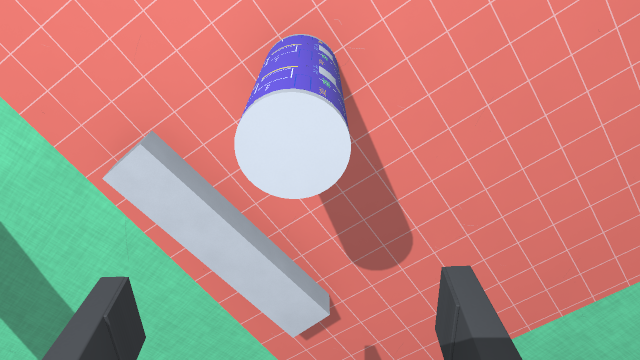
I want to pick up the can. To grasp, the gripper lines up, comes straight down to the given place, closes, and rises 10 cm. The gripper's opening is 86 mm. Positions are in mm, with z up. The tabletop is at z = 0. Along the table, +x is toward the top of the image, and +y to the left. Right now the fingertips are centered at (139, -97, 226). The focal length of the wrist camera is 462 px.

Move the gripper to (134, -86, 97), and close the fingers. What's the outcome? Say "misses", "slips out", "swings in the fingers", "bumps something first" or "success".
success

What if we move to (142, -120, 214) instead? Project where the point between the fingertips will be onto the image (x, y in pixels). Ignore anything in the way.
(364, 268)

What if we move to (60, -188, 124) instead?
(464, 283)
